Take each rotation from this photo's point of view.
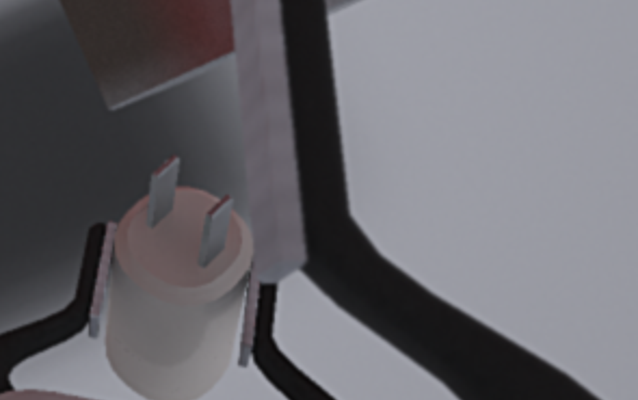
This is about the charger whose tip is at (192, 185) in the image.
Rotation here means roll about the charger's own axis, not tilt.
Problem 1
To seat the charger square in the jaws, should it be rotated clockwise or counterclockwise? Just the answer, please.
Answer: counterclockwise
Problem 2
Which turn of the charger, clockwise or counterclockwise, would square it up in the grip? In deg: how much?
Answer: counterclockwise, 32 degrees
